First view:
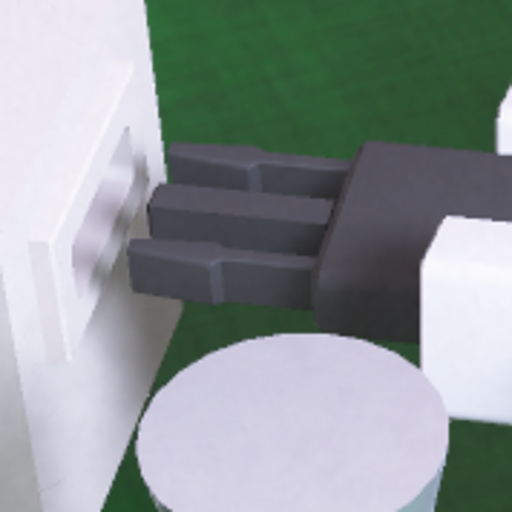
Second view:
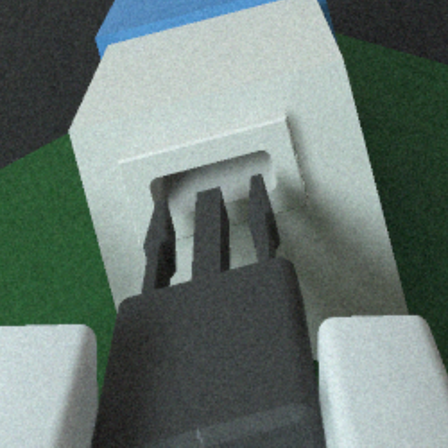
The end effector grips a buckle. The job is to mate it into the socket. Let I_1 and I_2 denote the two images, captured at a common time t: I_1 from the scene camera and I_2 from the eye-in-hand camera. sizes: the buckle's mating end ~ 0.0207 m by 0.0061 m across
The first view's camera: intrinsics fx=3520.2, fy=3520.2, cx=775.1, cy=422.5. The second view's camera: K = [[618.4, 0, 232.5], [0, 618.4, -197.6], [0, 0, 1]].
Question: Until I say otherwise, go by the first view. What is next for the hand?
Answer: It's lined up and straight, so guide it straight in.
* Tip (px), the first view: [152, 216]
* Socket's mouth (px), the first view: [103, 211]
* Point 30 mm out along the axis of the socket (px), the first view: [378, 239]
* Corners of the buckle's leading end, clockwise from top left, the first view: [172, 140], [177, 184], [132, 293], [126, 249]
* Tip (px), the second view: [212, 204]
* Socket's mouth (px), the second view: [213, 184]
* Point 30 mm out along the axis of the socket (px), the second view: [209, 331]
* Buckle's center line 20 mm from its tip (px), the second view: [211, 302]
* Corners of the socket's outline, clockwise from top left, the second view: [147, 180], [268, 148], [279, 188], [158, 220]
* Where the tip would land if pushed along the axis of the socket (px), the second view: [213, 184]
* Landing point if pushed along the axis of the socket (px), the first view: [103, 211]
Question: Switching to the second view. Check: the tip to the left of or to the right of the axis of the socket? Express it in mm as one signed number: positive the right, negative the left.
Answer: 0.0
